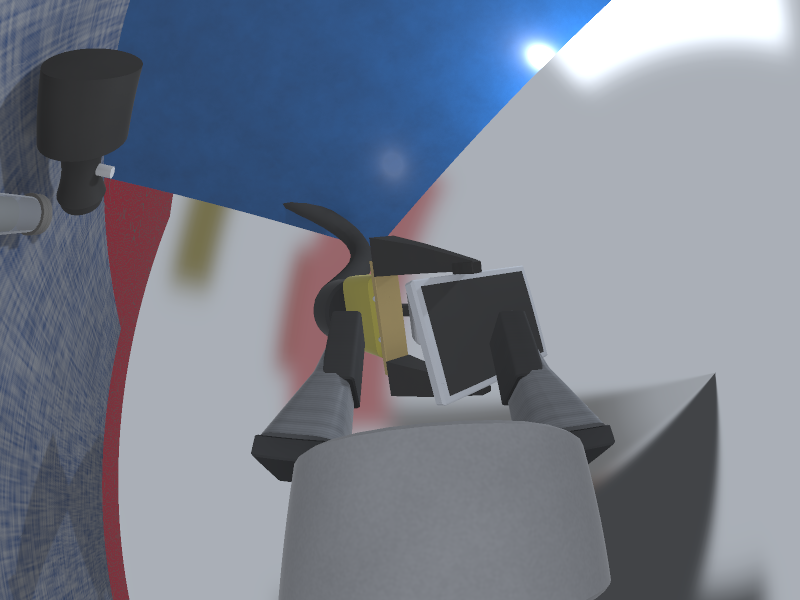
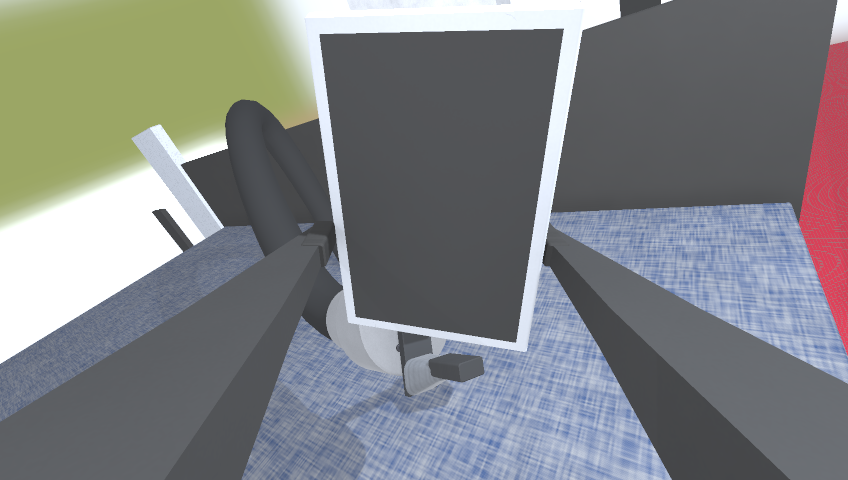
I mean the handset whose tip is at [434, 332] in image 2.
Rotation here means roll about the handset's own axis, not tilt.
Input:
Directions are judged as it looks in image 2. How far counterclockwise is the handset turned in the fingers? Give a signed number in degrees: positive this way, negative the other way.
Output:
-16
